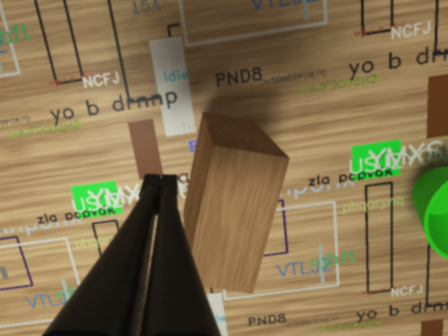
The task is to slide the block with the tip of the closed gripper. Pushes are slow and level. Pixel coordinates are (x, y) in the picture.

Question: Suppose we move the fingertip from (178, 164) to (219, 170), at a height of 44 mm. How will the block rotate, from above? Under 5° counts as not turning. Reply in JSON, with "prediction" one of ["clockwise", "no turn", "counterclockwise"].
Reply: {"prediction": "clockwise"}
